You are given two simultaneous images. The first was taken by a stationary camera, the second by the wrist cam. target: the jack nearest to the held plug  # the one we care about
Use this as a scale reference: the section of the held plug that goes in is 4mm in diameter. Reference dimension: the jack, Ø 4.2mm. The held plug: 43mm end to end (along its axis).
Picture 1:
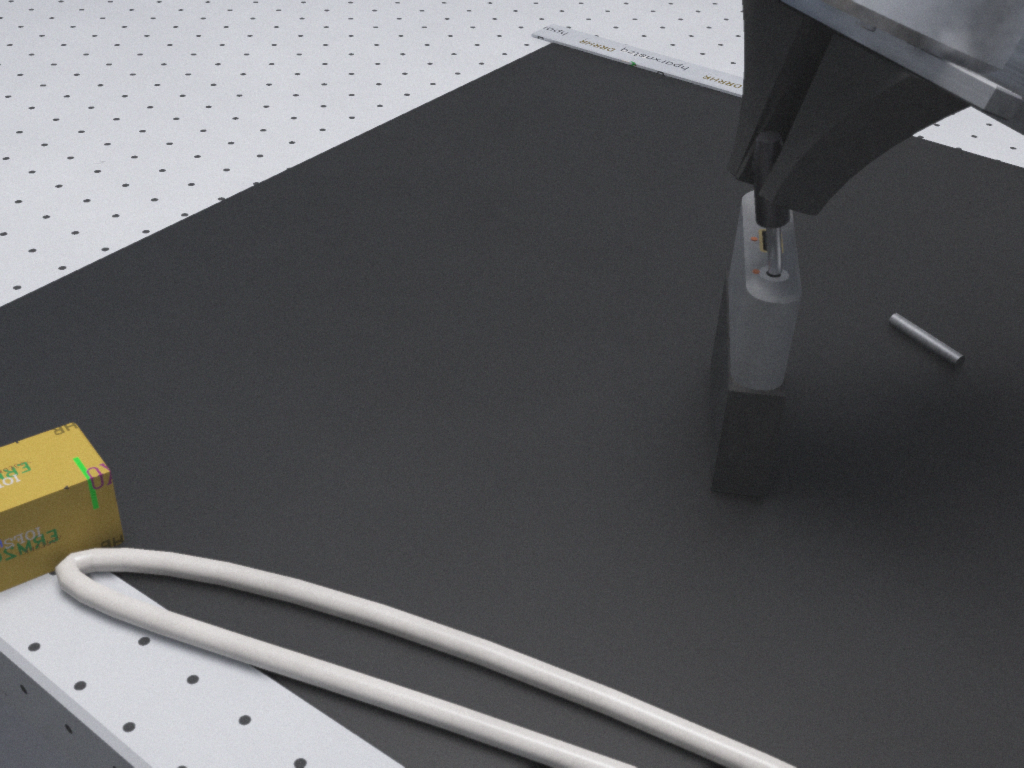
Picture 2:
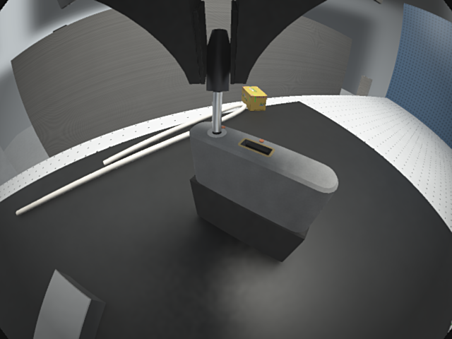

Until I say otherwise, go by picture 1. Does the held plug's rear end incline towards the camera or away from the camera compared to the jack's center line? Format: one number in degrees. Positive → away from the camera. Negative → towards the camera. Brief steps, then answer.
If it were straight, the held plug would be seen about 61° from end-on
It's seen about 54° from end-on
Its rear end leans 61 - 54 = 7° towards the camera, so its tip points away from the camera
Answer: -7
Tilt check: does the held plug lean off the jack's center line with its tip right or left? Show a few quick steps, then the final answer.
Tip at (775, 272)
30 mm back along its center line: (771, 181)
If it were straight, that would be at (794, 175)
The difference has a component of 21.8 px left
At about 3.81 px/mm, that's 21.8 / 3.81 = 5.7 mm
Its rear end leans asin(5.7 / 30) = 11° that way, so its tip points right
Answer: Right
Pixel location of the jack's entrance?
(773, 273)
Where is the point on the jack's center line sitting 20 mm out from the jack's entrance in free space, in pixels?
(785, 210)
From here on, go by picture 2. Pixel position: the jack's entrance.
(216, 132)
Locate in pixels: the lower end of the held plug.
(216, 131)
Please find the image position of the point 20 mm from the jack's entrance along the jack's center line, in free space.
(216, 88)
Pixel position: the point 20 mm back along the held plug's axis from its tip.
(217, 85)
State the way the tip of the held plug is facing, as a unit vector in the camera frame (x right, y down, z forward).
[-0.04, 0.86, 0.50]
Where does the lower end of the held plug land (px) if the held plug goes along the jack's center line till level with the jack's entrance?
(216, 132)
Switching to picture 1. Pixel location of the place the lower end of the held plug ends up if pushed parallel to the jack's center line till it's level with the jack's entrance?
(775, 273)
